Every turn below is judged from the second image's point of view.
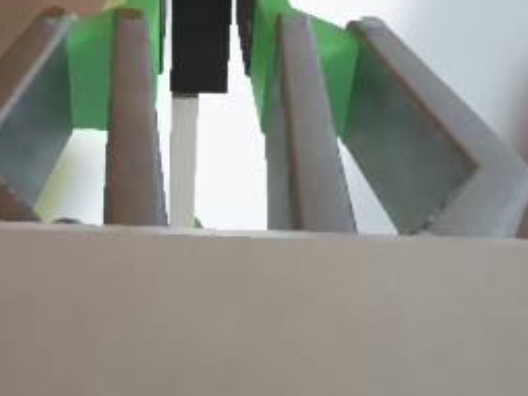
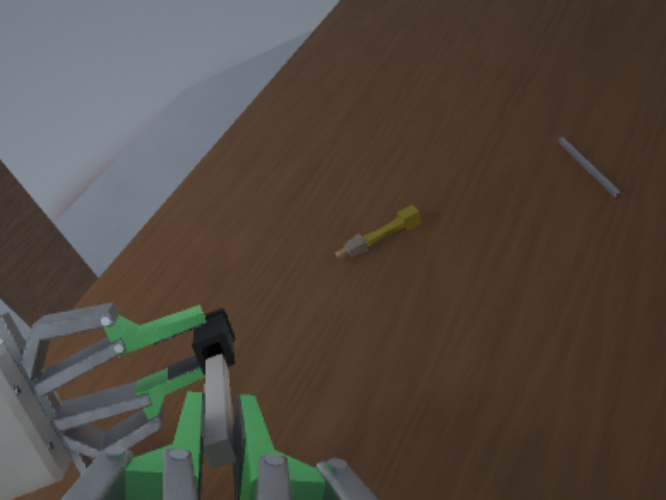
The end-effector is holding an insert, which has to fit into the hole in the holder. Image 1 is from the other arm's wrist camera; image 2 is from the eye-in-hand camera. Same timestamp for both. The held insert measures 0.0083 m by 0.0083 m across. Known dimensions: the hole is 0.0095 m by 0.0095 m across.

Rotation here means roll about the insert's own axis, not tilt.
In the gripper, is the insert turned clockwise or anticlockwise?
anticlockwise
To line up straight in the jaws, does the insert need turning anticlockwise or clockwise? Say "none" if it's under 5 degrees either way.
clockwise
